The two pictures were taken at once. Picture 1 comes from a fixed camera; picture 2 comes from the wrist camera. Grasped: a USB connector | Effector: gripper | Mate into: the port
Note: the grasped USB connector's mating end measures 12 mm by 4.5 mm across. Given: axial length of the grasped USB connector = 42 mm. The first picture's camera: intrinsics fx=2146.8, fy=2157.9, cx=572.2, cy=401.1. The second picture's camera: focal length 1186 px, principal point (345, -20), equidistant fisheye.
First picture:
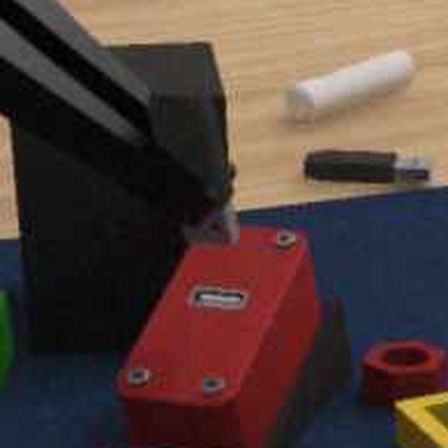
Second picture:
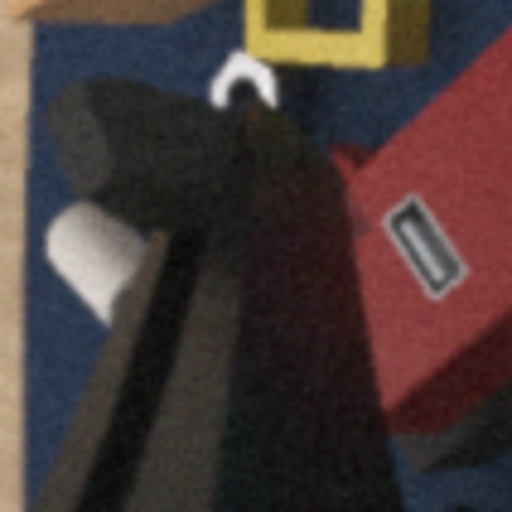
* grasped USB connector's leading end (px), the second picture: (336, 196)
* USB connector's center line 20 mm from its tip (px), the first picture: (195, 169)
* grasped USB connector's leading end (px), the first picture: (213, 239)
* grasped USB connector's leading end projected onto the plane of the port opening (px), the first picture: (228, 304)
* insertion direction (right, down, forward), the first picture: [0.06, 0.72, 0.69]
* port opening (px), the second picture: (424, 246)
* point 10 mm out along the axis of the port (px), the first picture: (210, 265)
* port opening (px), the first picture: (218, 298)
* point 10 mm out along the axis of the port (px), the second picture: (384, 237)
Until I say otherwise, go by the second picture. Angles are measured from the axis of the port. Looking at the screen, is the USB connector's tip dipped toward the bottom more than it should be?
No
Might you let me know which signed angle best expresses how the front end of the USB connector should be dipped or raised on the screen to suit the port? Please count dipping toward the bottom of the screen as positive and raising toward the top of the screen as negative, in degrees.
+2°
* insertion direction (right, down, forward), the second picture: [0.55, 0.29, 0.78]
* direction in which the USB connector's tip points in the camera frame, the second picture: [0.54, 0.26, 0.80]
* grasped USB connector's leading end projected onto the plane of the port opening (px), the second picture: (421, 219)
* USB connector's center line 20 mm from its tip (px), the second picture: (228, 173)
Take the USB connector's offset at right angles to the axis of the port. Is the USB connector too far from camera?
Yes
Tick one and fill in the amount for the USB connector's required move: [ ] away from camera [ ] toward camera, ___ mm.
Toward camera, 1.4 mm
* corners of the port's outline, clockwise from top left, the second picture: (386, 221), (413, 196), (464, 271), (435, 296)
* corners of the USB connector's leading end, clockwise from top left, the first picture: (193, 230), (240, 236), (233, 248), (185, 242)
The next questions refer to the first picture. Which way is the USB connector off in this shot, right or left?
It's off to the right.
